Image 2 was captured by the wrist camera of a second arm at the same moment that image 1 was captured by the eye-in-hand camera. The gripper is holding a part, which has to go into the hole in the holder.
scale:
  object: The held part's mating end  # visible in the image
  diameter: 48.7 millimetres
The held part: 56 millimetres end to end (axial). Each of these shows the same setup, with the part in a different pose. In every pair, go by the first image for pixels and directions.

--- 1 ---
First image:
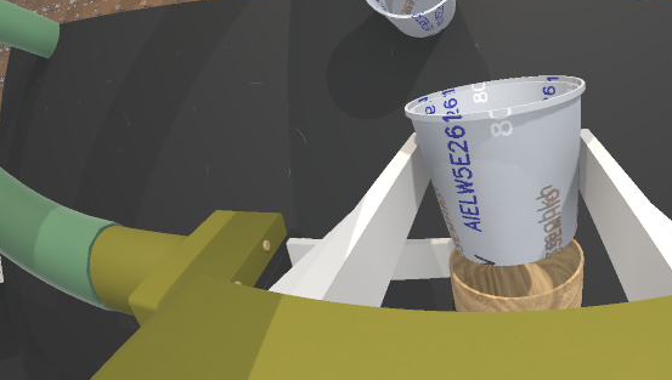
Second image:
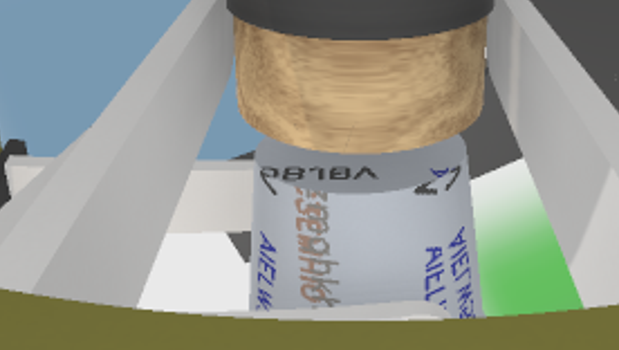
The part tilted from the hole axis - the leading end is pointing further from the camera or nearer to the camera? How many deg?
1 degree nearer
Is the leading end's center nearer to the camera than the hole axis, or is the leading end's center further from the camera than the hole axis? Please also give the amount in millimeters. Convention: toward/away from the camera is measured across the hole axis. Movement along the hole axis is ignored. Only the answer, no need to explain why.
0.0 mm
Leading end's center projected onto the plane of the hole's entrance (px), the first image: (516, 256)
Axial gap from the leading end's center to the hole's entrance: 12.7 mm

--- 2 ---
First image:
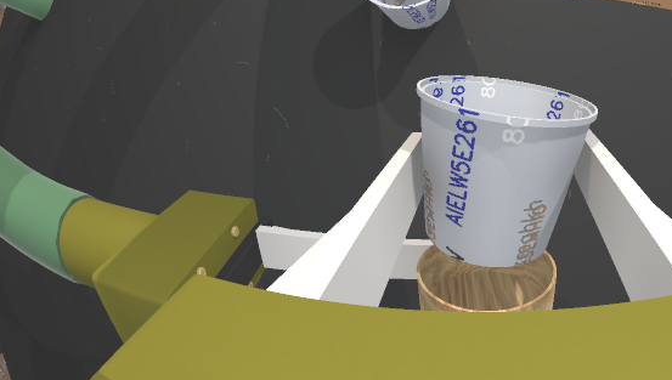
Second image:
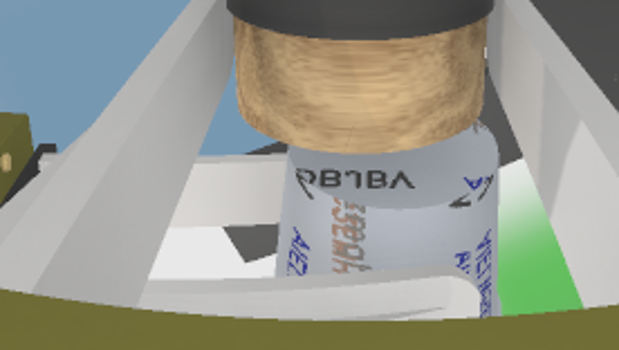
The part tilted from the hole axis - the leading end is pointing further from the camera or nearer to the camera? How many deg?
0 degrees
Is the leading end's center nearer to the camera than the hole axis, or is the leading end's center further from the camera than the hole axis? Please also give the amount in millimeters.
7.8 mm further
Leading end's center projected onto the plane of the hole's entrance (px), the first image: (486, 255)
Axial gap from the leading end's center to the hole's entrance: 12.5 mm

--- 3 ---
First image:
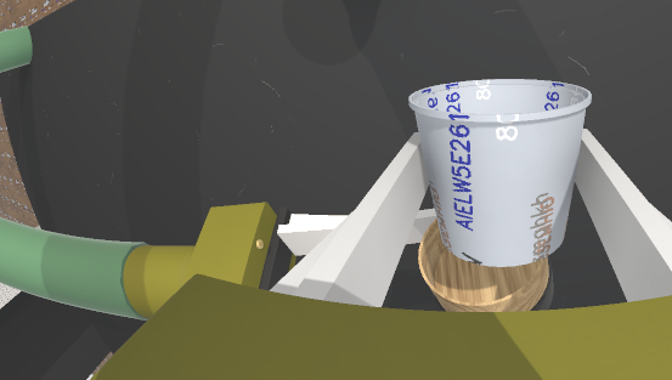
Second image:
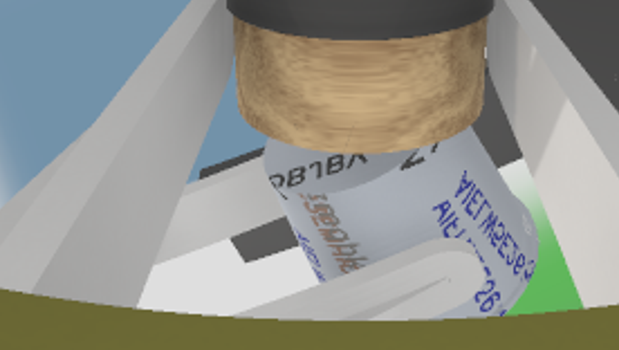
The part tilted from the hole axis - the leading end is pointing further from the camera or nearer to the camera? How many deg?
22 degrees nearer
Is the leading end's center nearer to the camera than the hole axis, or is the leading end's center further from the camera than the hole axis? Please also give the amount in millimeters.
2.8 mm nearer
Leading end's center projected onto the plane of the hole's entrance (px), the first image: (506, 245)
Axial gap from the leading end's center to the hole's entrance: 11.4 mm

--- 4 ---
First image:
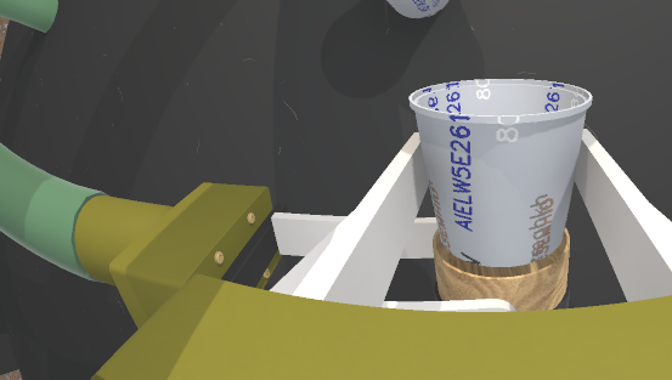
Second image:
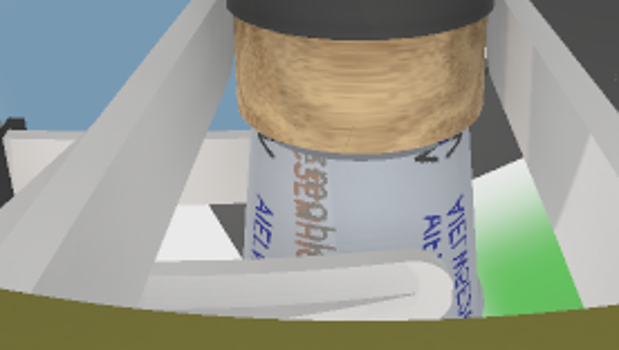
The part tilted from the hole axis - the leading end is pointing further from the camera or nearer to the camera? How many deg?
0 degrees
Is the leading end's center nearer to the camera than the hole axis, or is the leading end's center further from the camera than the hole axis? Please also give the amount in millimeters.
0.0 mm
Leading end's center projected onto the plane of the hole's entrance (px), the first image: (501, 237)
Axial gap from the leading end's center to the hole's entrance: 3.1 mm

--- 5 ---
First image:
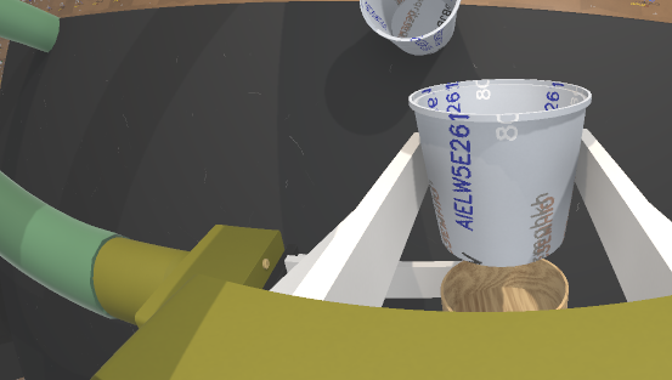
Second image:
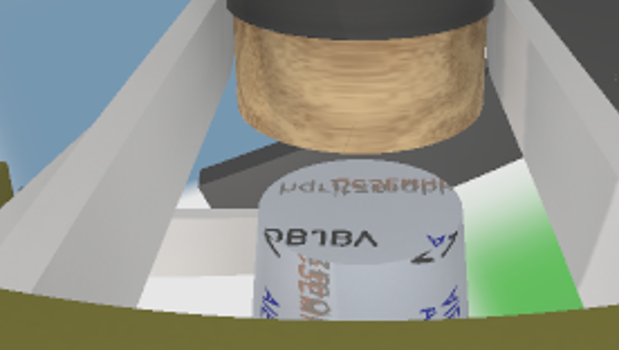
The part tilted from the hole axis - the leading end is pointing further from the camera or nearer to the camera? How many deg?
0 degrees
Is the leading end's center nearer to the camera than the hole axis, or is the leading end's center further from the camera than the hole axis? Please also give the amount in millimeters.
0.1 mm further
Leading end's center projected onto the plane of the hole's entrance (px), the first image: (504, 285)
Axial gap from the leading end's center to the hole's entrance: 28.5 mm
